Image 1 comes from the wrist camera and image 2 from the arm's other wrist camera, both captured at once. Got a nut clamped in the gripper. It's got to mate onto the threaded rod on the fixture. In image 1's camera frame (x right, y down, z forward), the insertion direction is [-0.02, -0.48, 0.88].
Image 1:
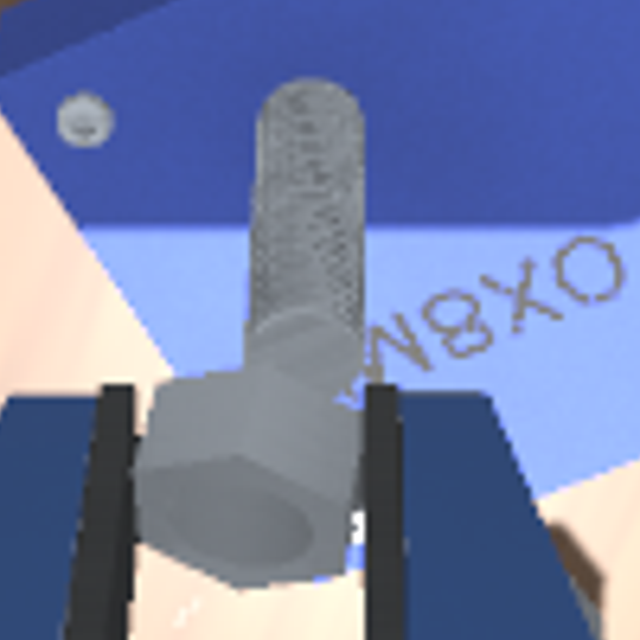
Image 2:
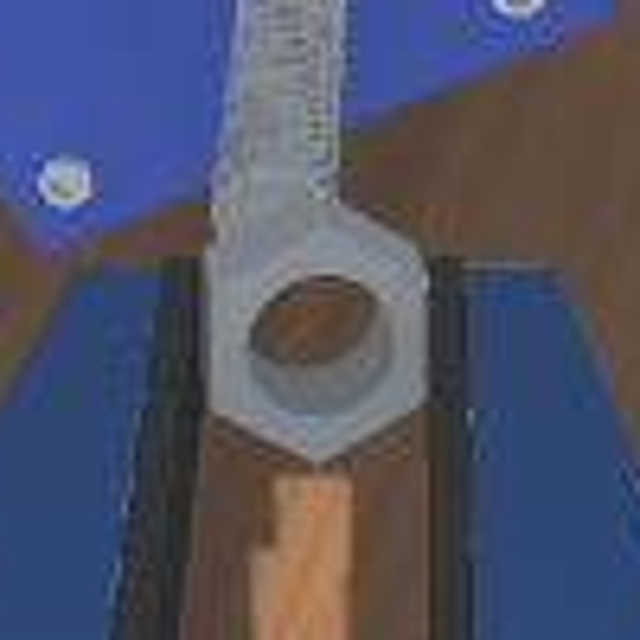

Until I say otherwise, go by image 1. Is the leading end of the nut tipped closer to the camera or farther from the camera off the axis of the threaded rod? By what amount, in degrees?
16.8° closer
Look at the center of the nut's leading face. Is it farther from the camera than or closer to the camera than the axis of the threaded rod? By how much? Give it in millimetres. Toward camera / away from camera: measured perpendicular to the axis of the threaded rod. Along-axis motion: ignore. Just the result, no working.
0.3 mm closer
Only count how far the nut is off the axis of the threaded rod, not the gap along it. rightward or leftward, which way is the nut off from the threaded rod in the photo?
leftward
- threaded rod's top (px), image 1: (304, 360)
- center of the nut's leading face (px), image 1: (262, 430)
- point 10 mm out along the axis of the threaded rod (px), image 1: (301, 462)
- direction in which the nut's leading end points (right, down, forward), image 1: [0.15, -0.70, 0.70]
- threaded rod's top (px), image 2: (273, 220)
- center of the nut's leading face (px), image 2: (306, 301)
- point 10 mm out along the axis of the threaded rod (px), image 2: (264, 322)
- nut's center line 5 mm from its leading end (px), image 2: (317, 334)
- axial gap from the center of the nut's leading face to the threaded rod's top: 7.5 mm
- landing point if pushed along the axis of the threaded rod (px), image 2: (311, 225)
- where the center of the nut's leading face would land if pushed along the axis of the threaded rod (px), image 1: (266, 354)
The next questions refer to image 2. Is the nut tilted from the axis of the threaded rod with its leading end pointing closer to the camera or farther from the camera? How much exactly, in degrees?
17.1° farther
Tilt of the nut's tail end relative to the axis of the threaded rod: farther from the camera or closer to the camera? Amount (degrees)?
17.1° closer
